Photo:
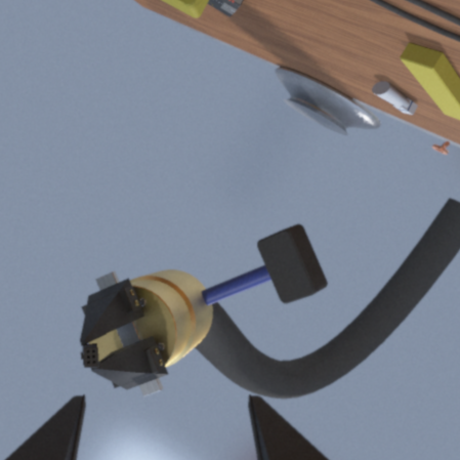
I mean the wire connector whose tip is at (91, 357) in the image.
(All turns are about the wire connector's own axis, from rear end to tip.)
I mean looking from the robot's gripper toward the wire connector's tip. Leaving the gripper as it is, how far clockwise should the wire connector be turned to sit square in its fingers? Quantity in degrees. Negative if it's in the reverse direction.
19
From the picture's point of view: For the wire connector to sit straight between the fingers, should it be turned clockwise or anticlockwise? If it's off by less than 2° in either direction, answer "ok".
Anticlockwise
